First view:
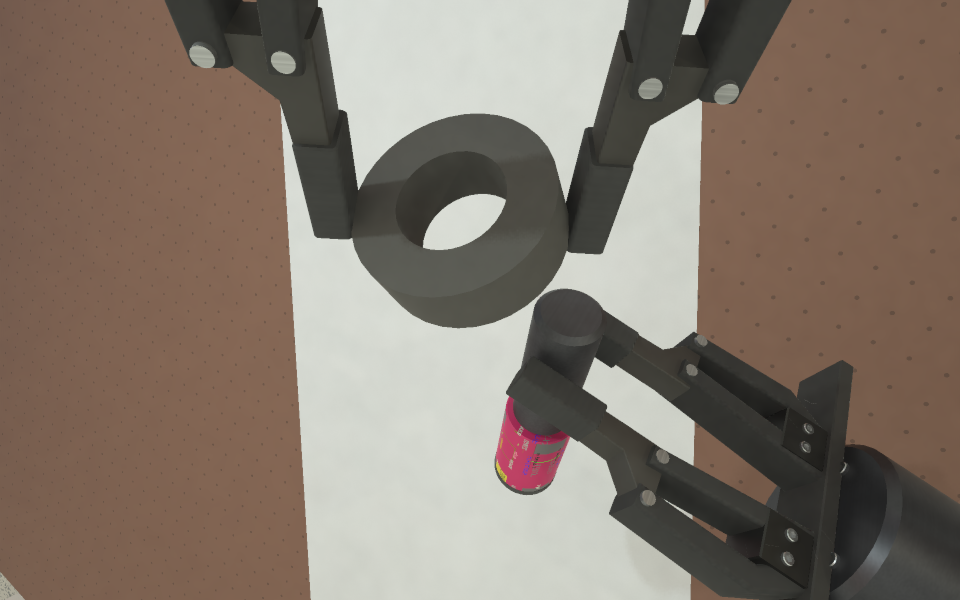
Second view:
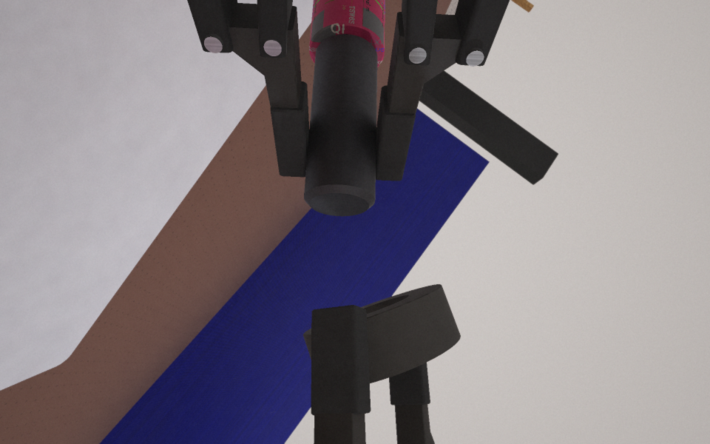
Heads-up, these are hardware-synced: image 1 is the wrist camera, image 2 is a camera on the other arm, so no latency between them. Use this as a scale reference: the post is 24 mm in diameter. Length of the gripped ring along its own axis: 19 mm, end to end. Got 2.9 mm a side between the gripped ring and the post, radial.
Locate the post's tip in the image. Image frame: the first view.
[571, 312]

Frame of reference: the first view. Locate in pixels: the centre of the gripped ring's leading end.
[472, 238]

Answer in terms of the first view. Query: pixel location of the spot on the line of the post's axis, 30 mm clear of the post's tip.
[591, 245]

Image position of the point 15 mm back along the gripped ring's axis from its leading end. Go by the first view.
[455, 208]

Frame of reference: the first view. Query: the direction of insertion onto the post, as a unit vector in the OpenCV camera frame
[-0.07, 0.65, 0.76]

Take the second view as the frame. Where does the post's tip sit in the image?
[339, 205]

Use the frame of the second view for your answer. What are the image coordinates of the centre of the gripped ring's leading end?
[372, 308]

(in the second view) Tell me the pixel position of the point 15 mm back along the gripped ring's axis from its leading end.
[385, 346]

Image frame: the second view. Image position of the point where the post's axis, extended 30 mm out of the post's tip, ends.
[334, 294]

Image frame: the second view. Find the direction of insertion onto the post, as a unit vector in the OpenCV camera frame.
[0.03, -0.94, 0.35]

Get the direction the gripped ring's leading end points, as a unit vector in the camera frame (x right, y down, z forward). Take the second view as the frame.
[-0.33, -0.93, 0.13]

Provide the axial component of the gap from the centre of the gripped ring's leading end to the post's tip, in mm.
28.9 mm

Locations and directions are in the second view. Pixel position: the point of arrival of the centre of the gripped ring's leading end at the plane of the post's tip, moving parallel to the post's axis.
[373, 236]

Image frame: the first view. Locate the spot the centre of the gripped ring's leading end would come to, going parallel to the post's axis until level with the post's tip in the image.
[467, 303]

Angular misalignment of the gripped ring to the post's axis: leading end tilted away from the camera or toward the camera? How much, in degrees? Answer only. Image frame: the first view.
away, 18°

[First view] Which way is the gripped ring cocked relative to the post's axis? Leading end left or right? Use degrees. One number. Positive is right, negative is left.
17

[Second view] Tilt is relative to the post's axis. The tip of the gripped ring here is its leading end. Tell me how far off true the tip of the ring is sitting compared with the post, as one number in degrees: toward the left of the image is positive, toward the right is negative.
21°

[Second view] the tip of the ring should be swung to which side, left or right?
right

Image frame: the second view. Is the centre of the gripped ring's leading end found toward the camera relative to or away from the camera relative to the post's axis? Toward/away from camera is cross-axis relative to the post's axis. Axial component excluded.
away

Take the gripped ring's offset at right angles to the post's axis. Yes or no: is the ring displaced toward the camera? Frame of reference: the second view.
No
